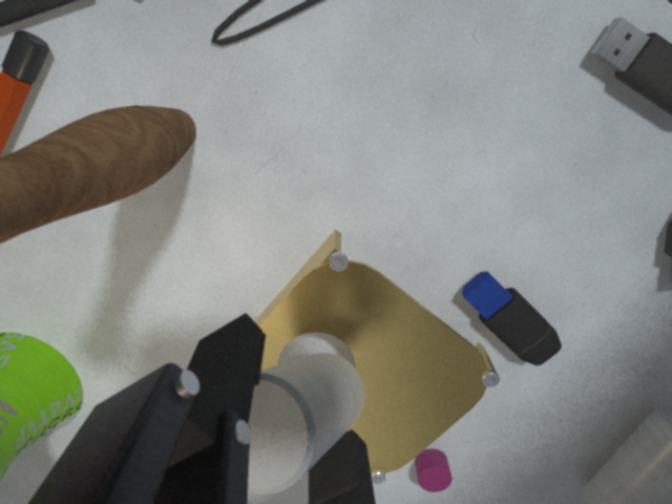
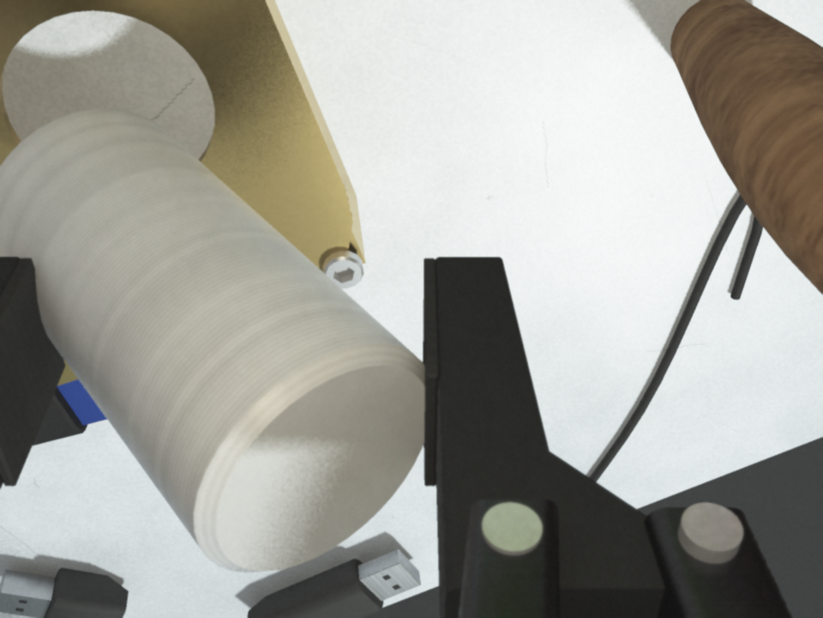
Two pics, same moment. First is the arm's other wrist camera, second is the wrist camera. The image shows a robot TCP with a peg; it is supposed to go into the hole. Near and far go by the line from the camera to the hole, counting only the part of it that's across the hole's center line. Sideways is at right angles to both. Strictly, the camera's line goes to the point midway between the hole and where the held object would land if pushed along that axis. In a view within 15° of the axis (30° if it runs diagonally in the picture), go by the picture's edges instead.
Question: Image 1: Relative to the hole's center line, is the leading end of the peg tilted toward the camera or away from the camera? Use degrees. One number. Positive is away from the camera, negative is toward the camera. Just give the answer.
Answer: +27
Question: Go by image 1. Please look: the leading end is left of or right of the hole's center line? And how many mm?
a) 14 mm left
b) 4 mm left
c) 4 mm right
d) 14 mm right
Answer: c
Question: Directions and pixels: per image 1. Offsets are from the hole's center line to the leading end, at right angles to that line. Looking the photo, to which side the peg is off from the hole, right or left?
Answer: Right
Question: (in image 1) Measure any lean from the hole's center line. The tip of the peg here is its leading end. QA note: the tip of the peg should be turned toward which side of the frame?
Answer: Left
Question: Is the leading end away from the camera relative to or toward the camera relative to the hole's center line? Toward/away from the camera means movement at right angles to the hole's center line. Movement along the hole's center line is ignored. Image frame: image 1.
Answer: toward
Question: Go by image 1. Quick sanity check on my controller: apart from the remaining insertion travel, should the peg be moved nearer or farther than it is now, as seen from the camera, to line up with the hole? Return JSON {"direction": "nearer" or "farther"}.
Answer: {"direction": "farther"}
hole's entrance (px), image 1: (316, 366)
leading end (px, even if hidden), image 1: (326, 393)
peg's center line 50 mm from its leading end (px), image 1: (267, 428)
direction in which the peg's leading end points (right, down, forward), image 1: [0.27, 0.11, 0.96]
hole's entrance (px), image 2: (109, 111)
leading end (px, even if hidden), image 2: (88, 203)
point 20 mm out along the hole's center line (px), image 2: (90, 186)
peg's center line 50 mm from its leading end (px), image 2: (296, 434)
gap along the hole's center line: 17 mm
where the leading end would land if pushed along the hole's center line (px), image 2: (105, 137)
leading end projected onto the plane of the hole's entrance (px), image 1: (328, 363)
